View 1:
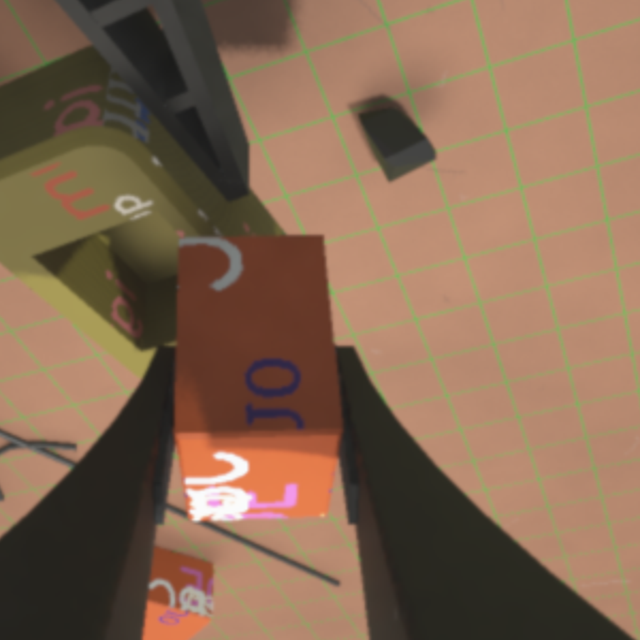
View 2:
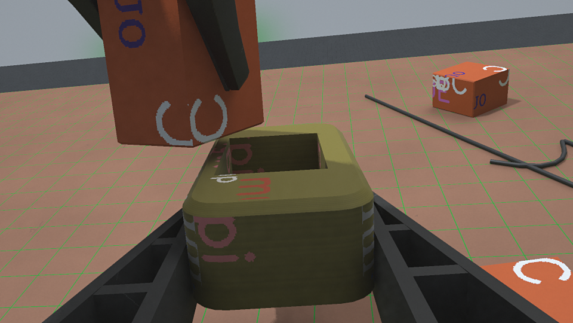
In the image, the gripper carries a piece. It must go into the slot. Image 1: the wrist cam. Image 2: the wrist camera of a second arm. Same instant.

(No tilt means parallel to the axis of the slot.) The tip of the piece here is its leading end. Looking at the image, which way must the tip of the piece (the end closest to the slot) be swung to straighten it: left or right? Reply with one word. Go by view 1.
right
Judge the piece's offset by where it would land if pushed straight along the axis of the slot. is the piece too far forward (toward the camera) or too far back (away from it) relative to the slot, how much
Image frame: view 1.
too far forward, 7.8 mm
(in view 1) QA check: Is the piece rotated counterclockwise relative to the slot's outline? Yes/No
No
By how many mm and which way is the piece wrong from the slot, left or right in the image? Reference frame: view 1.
18.1 mm right
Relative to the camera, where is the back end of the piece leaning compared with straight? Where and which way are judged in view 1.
Away from the camera
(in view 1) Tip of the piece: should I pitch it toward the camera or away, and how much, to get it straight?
Away, 2°
